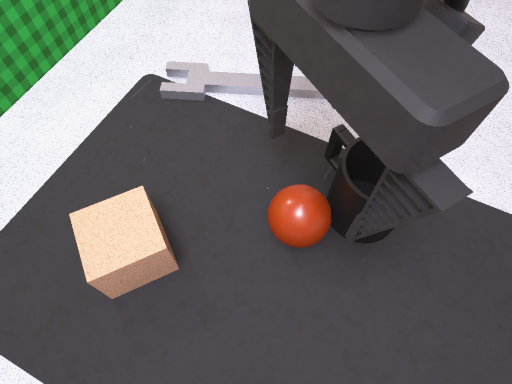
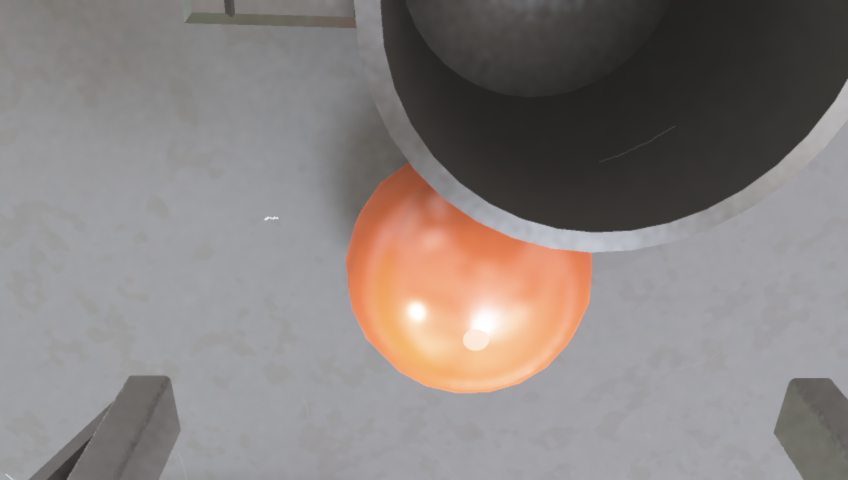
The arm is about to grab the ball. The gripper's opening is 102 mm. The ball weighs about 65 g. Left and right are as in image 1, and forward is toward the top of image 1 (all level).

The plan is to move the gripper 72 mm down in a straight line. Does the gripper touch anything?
No.
